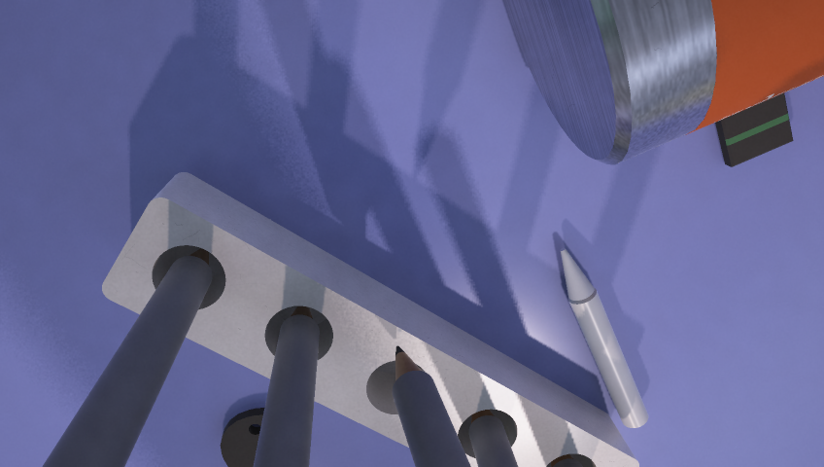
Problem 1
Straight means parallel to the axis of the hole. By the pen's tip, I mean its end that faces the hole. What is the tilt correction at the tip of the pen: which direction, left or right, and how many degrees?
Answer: Right, 7.0°
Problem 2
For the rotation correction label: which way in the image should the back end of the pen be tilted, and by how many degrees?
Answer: Left, 7.0°
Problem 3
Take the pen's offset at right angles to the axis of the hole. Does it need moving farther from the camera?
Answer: Yes.
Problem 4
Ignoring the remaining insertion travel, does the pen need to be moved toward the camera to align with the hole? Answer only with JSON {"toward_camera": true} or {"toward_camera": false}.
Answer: {"toward_camera": false}
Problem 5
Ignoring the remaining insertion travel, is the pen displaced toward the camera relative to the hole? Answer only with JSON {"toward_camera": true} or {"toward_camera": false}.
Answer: {"toward_camera": true}
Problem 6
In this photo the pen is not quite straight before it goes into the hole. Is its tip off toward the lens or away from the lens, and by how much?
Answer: Toward the lens, 1.9°
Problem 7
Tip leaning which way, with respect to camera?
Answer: Toward the camera.
